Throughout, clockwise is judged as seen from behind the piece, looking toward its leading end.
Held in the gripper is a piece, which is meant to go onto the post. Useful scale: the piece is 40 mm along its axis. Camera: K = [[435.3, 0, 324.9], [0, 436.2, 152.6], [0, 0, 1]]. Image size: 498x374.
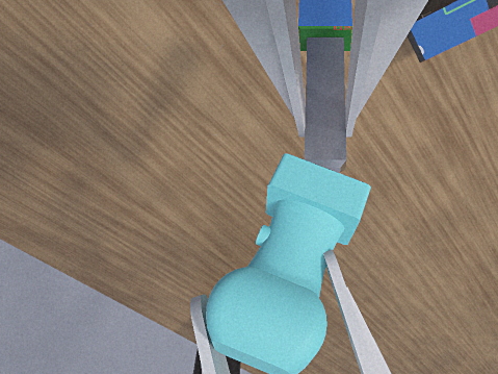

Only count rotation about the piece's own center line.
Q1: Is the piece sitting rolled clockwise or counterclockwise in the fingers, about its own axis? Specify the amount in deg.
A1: clockwise, 15 degrees
